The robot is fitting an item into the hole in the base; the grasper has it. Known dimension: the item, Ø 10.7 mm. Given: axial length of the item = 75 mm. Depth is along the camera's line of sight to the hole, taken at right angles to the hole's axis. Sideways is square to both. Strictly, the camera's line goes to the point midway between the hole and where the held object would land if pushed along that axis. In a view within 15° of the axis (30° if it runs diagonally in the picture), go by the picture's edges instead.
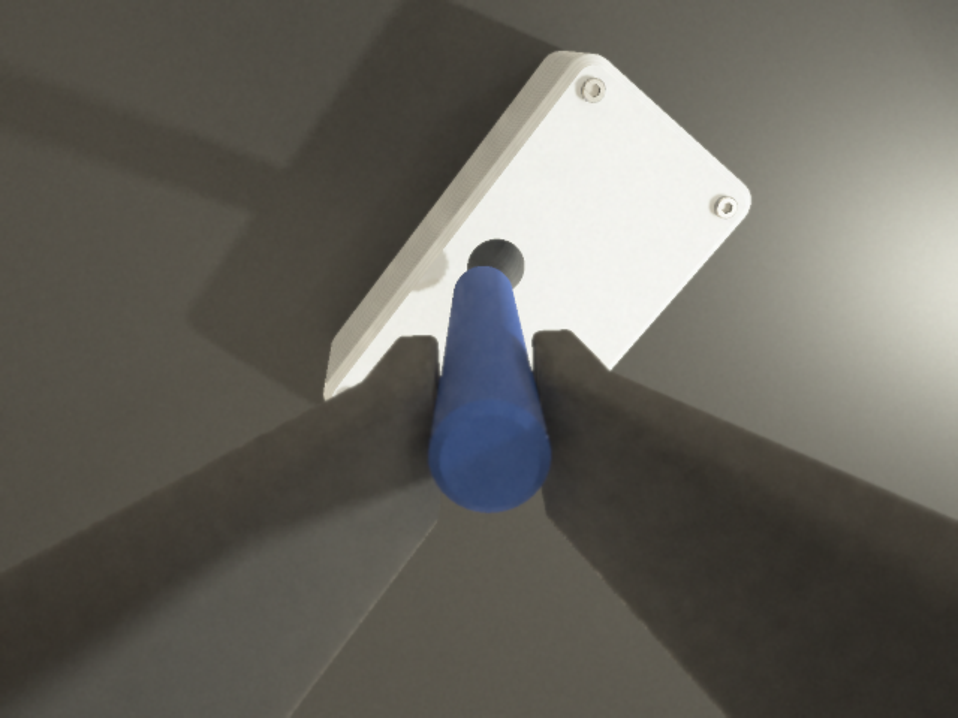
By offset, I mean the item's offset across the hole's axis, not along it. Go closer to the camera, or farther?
Closer.
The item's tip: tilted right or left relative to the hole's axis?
right
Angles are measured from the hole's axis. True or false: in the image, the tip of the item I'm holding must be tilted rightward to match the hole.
False
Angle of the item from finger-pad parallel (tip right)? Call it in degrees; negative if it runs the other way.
0.0
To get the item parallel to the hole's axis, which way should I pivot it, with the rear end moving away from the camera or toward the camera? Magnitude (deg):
away, 8.8°
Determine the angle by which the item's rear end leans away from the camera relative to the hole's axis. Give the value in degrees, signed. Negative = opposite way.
-8.8
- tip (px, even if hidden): (483, 294)
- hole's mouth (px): (495, 267)
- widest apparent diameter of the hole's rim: 59 px
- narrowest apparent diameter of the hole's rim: 56 px
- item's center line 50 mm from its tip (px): (486, 377)
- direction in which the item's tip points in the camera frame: [0.00, -0.27, 0.96]
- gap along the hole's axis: 8 mm
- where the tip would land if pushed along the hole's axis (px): (478, 281)
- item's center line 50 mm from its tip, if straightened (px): (532, 423)
